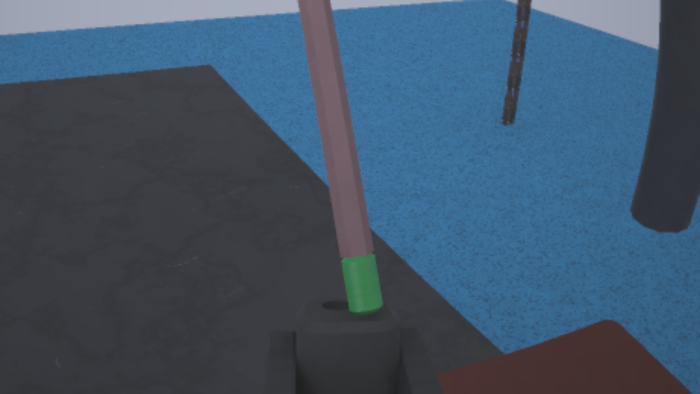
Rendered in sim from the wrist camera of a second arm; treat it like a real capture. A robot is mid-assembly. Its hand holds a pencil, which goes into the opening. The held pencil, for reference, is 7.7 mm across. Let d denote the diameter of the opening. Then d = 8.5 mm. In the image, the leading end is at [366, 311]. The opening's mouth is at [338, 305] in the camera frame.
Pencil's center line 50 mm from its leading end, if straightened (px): [367, 96]
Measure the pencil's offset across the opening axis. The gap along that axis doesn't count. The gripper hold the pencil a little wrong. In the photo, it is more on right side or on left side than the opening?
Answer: Right side
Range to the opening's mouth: 14.9 cm
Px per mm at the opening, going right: 4.1
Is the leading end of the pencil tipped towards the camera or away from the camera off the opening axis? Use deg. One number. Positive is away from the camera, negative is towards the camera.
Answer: -3
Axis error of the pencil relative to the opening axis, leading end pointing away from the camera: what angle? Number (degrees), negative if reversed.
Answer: -3
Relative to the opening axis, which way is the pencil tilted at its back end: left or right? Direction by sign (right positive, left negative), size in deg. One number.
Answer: -9
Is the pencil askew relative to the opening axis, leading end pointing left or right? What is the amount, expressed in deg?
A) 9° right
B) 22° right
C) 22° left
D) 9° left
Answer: A
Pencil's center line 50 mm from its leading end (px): [331, 100]
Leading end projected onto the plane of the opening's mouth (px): [366, 314]
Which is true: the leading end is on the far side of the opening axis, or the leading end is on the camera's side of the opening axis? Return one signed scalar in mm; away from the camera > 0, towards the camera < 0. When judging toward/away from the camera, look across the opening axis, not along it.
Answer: -8
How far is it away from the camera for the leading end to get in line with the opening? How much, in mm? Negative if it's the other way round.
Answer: 8
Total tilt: 10°
